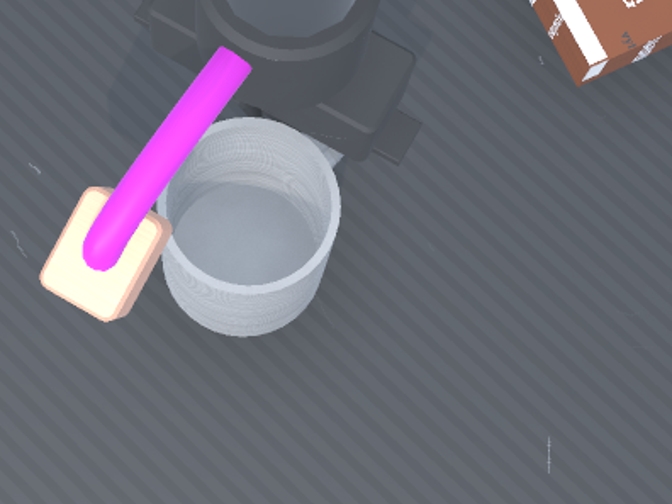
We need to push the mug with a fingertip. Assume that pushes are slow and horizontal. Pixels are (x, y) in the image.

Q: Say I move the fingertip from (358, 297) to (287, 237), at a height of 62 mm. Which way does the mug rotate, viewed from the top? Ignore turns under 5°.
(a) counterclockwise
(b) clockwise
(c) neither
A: c
